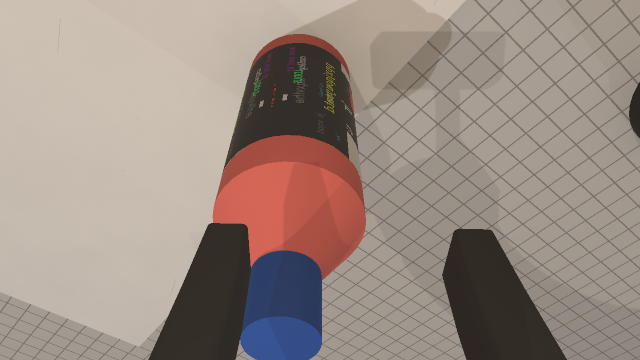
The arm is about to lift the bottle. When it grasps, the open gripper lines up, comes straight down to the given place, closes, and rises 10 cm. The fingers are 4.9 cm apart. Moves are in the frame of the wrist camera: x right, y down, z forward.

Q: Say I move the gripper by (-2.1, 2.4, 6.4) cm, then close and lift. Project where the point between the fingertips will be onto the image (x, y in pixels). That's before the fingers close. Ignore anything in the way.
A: (284, 291)

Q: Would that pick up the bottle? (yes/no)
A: yes
